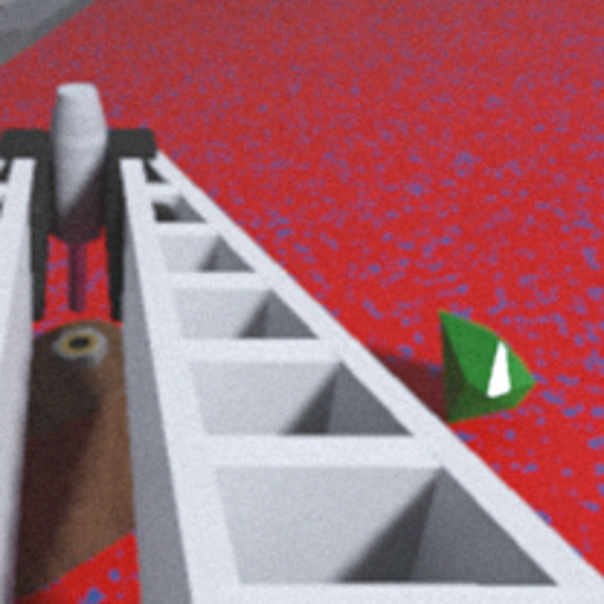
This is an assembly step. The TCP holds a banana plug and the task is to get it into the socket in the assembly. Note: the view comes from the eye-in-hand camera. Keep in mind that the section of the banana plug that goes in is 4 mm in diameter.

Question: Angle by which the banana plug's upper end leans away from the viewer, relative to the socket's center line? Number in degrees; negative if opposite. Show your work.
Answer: Tip at (77, 309)
30 mm back along its center line: (77, 174)
If it were straight, that would be at (53, 172)
The difference has a component of 4.0 px toward the viewer
At about 2.05 px/mm, that's 4.0 / 2.05 = 2.0 mm
Its upper end leans asin(2.0 / 30) = 4° that way, so its tip points away from the viewer
Answer: -4

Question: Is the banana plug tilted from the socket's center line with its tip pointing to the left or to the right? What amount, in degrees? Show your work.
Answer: Tip at (77, 309)
30 mm back along its center line: (77, 174)
If it were straight, that would be at (53, 172)
The difference has a component of 23.2 px to the right
At about 5.42 px/mm, that's 23.2 / 5.42 = 4.3 mm
Its upper end leans asin(4.3 / 30) = 8° that way, so its tip points to the left
Answer: 8° left

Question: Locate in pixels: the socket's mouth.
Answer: (79, 343)

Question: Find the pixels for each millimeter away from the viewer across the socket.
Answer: 2.8

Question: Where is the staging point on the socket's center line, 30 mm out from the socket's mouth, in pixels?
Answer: (56, 211)

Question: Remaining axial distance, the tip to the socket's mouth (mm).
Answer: 7.8 mm

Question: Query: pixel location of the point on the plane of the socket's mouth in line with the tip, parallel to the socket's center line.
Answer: (82, 341)

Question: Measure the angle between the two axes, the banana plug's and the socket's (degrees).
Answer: 9
